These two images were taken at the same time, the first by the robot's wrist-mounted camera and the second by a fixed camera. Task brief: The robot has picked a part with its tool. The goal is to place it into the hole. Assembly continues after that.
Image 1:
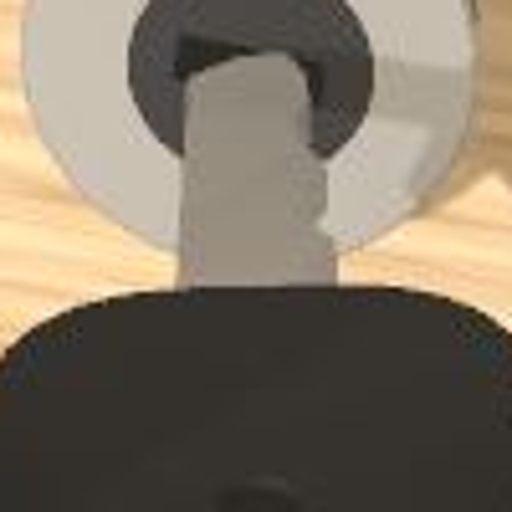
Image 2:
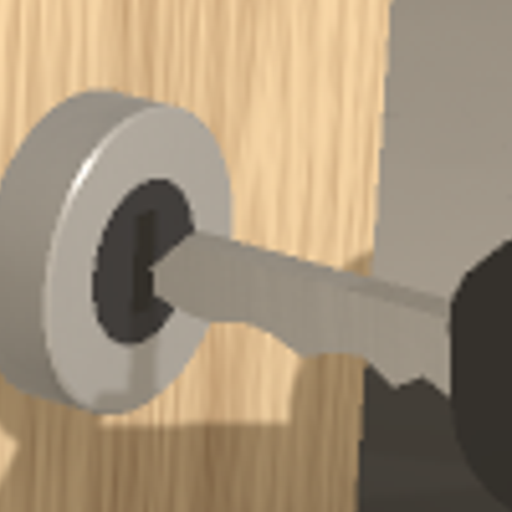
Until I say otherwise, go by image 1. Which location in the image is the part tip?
(266, 76)

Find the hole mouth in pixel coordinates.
(251, 71)

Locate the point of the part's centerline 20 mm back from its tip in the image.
(264, 228)

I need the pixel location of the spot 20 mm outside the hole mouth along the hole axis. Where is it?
(236, 230)

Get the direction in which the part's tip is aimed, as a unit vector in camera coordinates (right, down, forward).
[-0.09, -0.57, 0.82]

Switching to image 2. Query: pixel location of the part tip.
(161, 273)

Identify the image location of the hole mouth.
(143, 262)

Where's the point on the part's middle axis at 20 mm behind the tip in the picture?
(358, 329)

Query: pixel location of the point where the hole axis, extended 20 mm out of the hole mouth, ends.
(335, 313)

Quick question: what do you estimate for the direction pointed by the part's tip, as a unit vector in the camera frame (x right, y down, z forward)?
[-0.78, -0.22, 0.59]

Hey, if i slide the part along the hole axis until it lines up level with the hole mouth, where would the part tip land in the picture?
(147, 269)

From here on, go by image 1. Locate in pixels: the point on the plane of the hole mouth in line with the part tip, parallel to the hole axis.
(266, 65)

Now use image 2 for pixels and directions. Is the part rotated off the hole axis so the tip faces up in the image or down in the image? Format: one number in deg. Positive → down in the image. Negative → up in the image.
-0.7

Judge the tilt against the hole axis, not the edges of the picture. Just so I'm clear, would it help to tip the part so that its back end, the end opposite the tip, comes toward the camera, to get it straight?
Yes

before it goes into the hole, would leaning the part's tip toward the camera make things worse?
yes

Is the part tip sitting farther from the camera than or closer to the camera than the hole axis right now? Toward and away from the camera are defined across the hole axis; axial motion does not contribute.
farther

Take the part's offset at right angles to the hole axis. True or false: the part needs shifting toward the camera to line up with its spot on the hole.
True

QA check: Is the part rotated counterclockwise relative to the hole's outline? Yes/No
Yes

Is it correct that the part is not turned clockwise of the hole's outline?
Yes

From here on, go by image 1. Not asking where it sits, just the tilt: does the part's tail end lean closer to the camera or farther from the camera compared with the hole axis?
closer
